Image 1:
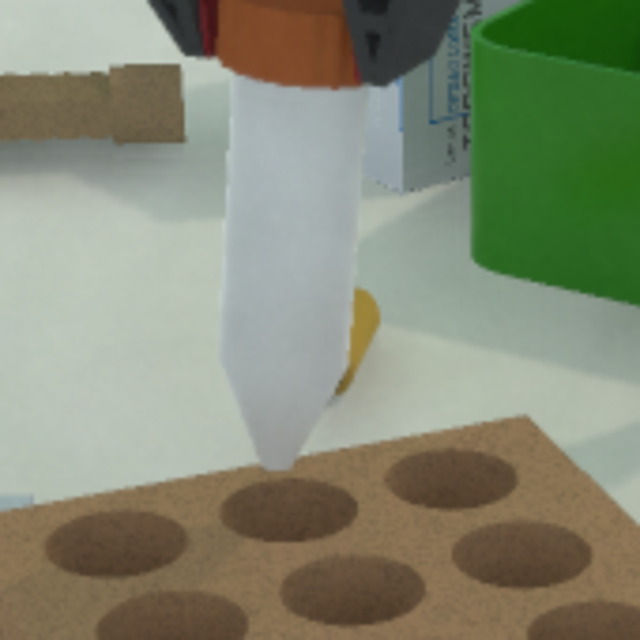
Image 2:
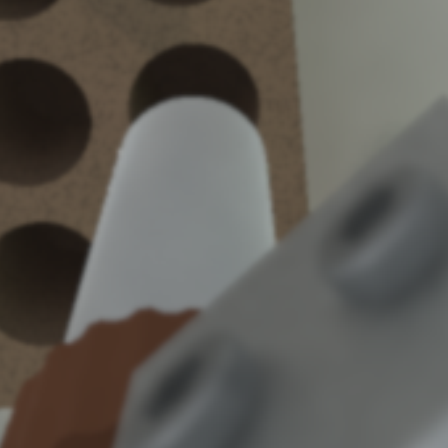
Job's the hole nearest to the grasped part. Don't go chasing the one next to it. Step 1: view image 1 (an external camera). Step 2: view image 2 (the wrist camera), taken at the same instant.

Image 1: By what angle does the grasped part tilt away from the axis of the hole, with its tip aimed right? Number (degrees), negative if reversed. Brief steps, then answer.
Tip at (276, 464)
50 mm back along its center line: (293, 200)
If it were straight, that would be at (266, 204)
The difference has a component of 27.7 px right
At about 5.9 px/mm, that's 27.7 / 5.9 = 4.7 mm
Its rear end leans asin(4.7 / 50) = 5° that way, so its tip points left
So: -5
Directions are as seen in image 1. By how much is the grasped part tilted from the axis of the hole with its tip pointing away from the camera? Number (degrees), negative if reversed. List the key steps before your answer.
Tip at (276, 464)
50 mm back along its center line: (293, 200)
If it were straight, that would be at (266, 204)
The difference has a component of 4.4 px away from the camera
At about 2.11 px/mm, that's 4.4 / 2.11 = 2.1 mm
Its rear end leans asin(2.1 / 50) = 2° that way, so its tip points towards the camera
So: -2
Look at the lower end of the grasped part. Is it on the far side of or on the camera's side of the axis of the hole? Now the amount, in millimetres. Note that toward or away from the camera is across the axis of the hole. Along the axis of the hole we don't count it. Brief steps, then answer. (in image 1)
Image 1: tip at (276, 464), hole at (289, 509)
Image 2: tip at (197, 113), hole at (194, 107)
Let g be the gap along the axis, d the offset away from image 1's camera, and s the offset to the right in image 1
s ≈ -2.0 mm
In image 1 it looks 8.3 mm out along the axis: 0.88 g + 0.47 d = 8.3
In image 2 it looks 0.7 mm across the axis (right is positive): 1.0 d - 0.05 s = 0.7
Solving: g = 9.1 mm, d = 0.6 mm
So: 0.6 mm to the far side
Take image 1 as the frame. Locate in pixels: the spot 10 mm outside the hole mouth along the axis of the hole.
(287, 460)
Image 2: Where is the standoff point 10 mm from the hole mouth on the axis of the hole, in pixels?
(190, 124)
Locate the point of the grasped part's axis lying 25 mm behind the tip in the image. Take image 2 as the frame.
(191, 181)
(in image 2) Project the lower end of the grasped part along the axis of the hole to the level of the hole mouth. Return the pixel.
(199, 98)
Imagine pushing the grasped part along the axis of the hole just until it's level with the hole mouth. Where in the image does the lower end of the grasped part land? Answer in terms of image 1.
(278, 508)
